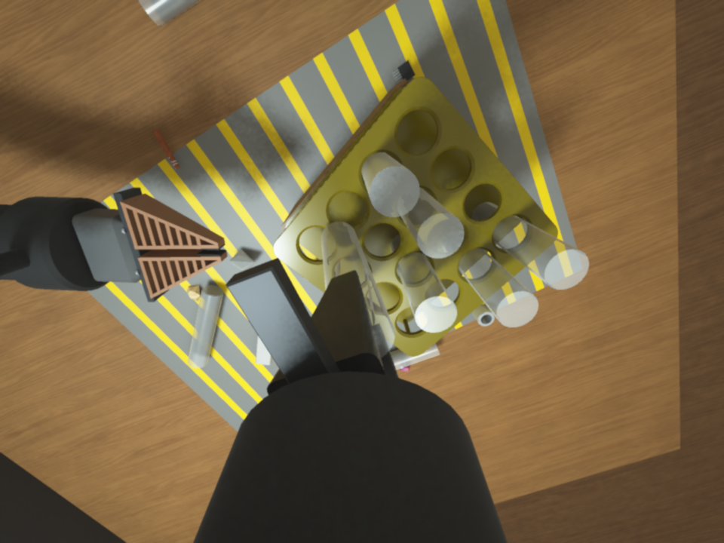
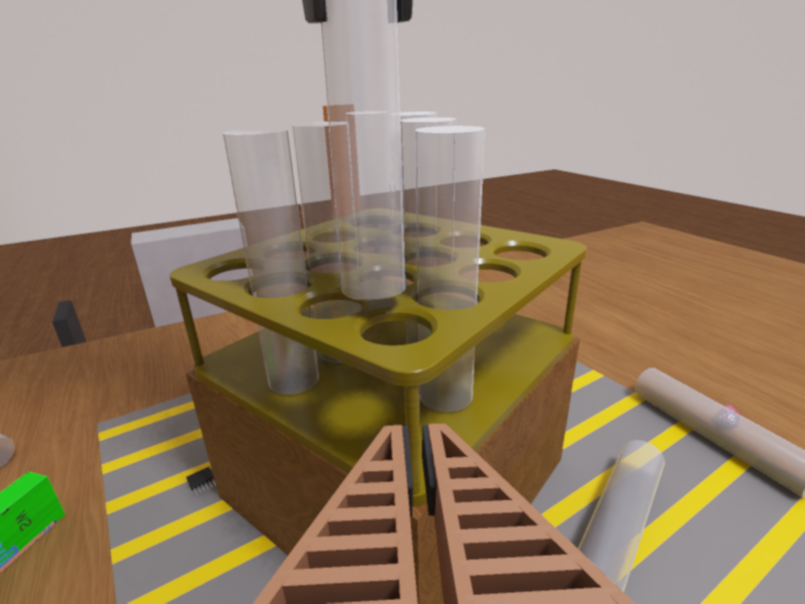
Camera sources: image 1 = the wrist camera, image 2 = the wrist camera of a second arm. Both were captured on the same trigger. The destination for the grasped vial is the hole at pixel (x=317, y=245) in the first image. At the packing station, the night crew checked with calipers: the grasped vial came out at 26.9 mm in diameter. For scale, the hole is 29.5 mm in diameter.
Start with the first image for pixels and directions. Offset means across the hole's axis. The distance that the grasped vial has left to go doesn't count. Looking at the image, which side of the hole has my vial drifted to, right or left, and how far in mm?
Right, 16 mm
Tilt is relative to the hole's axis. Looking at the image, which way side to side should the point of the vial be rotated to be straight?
Right
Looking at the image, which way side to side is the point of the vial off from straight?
Left
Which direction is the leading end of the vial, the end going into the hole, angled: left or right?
left
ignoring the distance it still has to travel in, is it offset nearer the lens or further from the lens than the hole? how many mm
nearer the lens, 11 mm
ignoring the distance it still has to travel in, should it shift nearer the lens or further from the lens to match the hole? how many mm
further from the lens, 11 mm
